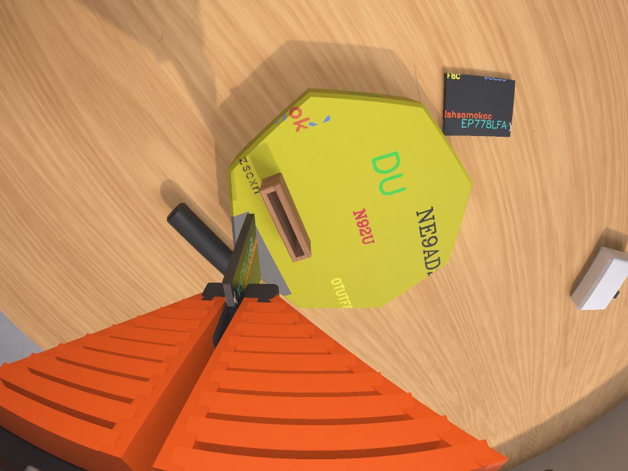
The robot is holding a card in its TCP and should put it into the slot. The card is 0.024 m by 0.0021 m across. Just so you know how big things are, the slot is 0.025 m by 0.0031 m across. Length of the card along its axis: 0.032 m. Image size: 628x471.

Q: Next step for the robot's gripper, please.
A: Tilt the card's tail end 2 deg away from the camera, pivoting on its leading end. Roll it 19 deg counterclockwise, as seen from its tail end. Move the card 8.7 mm right and 4.9 mm toward the camera. Then push it straight in.

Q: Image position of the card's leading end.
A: [254, 249]

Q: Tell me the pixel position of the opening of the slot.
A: [286, 226]

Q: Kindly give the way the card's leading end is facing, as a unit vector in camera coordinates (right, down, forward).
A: [-0.03, -0.50, 0.87]

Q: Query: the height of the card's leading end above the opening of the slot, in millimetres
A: 8.1

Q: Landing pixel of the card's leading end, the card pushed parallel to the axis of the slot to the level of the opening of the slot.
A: [257, 235]

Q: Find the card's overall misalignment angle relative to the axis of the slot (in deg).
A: 3
